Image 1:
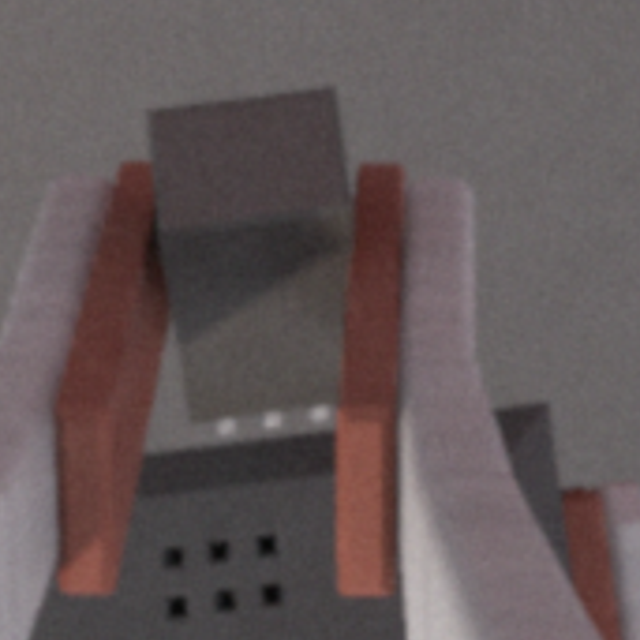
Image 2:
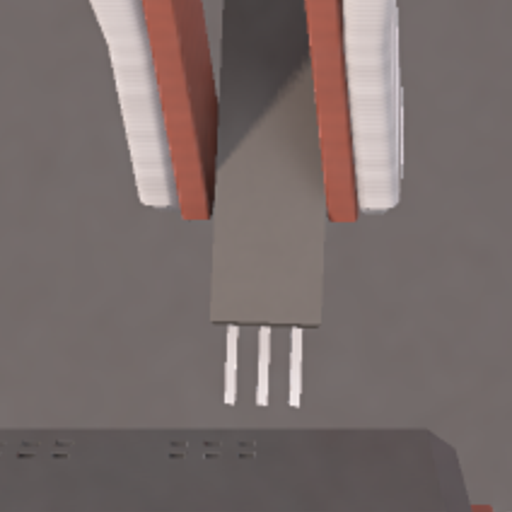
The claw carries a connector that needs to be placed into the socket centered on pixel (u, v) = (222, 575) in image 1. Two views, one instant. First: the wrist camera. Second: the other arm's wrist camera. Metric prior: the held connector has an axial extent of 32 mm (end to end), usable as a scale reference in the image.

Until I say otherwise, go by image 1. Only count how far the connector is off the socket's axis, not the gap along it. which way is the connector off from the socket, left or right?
right

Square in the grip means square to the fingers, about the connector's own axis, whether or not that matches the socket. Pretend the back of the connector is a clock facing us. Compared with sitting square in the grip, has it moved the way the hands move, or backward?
It has moved backward, 9°.

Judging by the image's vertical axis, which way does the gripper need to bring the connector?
Down

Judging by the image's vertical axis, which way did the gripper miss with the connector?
Up

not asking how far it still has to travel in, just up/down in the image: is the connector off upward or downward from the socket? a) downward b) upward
b

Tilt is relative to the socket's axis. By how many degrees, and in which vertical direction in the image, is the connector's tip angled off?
14° down

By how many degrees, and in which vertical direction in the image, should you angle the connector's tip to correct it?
14° up

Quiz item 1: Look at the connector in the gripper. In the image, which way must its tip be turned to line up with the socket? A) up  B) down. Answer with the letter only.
A
